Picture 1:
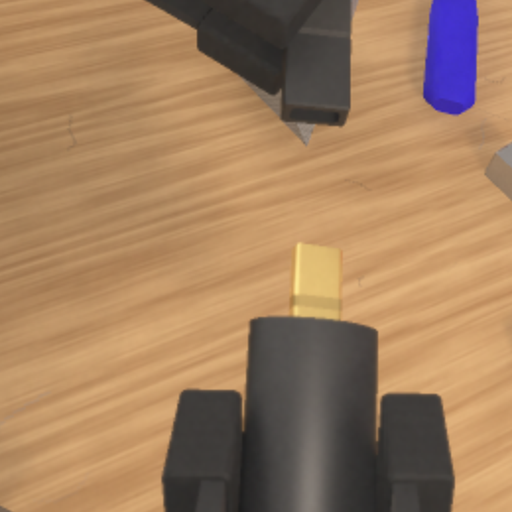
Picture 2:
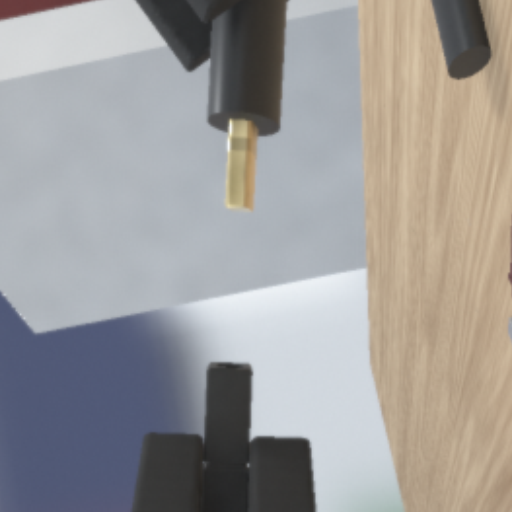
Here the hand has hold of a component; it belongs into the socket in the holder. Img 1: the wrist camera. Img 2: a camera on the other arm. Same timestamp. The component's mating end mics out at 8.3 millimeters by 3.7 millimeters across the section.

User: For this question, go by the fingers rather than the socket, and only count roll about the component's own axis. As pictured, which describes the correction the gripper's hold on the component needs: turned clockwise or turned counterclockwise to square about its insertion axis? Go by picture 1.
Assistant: It needs to be turned counterclockwise.
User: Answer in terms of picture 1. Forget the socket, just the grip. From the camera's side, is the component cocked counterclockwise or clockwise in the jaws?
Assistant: clockwise
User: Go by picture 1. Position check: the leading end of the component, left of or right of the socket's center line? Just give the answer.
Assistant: Right
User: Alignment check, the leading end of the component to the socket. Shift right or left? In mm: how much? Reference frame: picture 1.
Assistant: Left, 1 mm
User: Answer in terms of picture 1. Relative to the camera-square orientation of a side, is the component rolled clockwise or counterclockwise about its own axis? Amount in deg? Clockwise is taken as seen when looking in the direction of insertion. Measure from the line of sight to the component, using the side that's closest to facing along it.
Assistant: Clockwise, 16°
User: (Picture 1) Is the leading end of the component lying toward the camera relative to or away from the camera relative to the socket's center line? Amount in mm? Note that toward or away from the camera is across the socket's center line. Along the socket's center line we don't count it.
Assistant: Away, 1 mm
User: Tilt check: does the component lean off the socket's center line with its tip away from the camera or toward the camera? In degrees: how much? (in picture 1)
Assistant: Toward, 1°
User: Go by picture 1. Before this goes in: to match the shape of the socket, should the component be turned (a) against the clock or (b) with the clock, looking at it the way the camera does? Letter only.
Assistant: a
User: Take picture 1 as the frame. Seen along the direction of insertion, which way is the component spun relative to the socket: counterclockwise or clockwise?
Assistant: It's spun clockwise.
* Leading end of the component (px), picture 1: (317, 249)
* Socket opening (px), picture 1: (314, 115)
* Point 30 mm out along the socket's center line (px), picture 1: (310, 276)
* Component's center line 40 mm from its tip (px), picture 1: (308, 497)
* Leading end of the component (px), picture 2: (239, 209)
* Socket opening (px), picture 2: (229, 365)
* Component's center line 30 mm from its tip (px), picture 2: (249, 20)
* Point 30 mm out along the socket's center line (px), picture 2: (236, 175)
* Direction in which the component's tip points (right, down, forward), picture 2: [-0.05, 1.00, 0.02]
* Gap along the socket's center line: 25 mm
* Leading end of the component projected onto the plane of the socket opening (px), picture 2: (233, 364)
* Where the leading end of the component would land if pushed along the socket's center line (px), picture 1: (320, 118)
